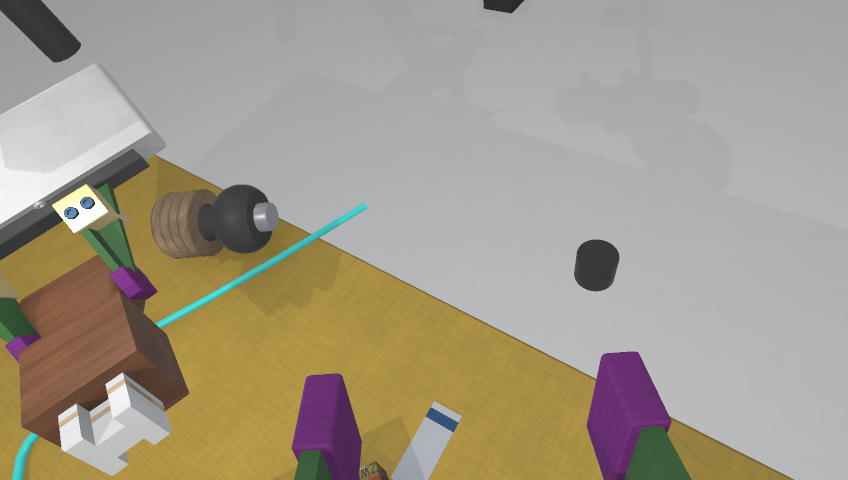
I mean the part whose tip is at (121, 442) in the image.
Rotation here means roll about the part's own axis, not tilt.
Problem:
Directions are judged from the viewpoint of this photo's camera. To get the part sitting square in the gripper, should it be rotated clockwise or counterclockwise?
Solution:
Counterclockwise
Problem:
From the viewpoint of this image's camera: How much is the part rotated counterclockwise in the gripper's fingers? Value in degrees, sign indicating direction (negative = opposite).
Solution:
-3.5
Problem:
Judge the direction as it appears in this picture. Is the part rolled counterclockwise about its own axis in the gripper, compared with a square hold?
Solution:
No
